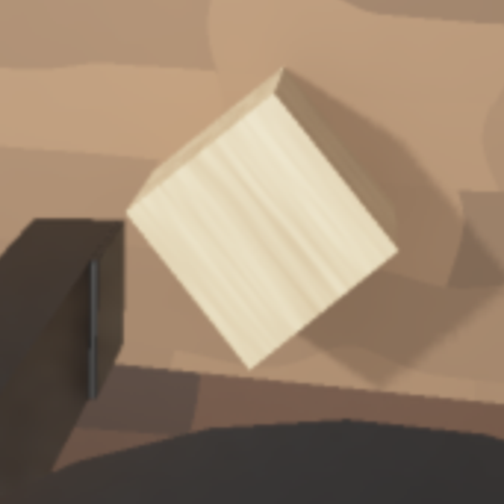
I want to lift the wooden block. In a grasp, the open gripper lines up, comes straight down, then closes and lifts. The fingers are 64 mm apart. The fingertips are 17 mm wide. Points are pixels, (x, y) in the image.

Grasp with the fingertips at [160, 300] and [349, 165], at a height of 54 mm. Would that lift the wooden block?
No.
